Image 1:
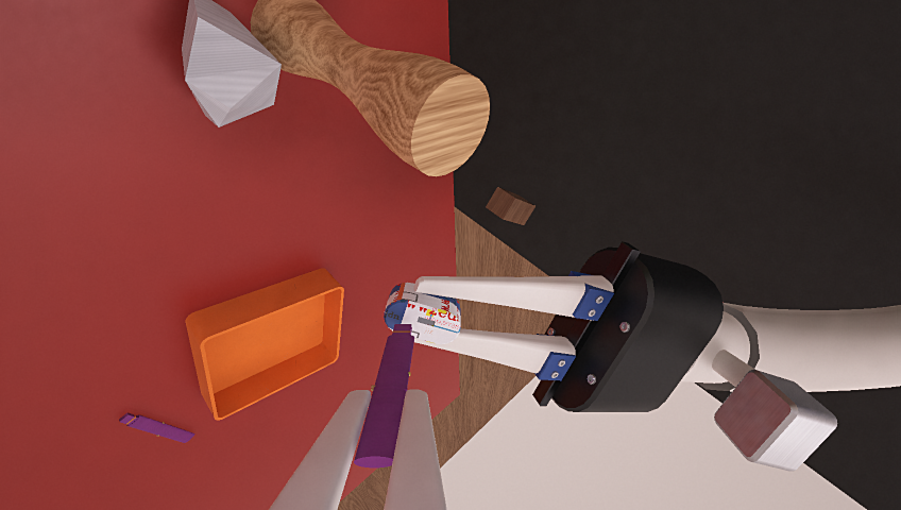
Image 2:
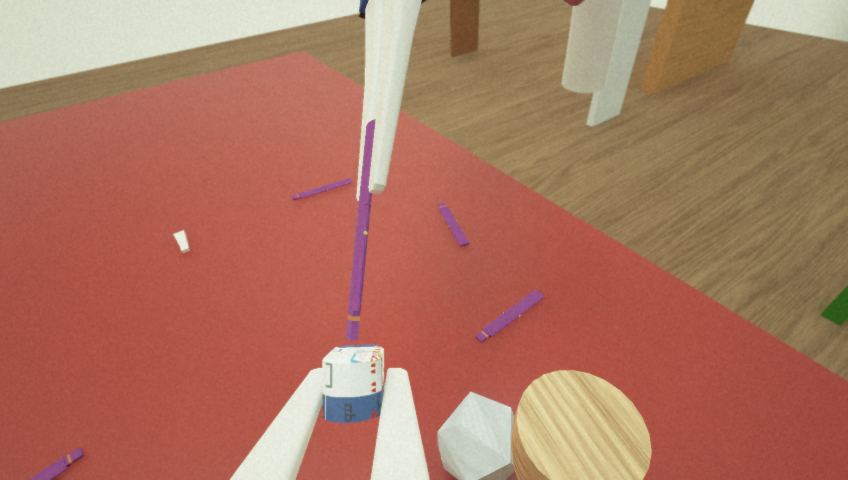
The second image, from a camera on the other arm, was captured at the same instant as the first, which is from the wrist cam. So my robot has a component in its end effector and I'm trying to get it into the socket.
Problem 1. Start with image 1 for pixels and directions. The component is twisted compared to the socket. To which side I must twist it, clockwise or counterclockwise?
Clockwise

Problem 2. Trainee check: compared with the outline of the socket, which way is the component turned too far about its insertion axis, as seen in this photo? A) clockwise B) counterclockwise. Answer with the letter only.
B

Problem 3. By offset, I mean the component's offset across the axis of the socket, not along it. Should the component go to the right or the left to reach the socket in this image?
The right

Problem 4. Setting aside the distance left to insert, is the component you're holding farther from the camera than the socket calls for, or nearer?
Farther

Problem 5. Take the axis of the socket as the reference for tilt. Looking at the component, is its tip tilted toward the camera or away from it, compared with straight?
away
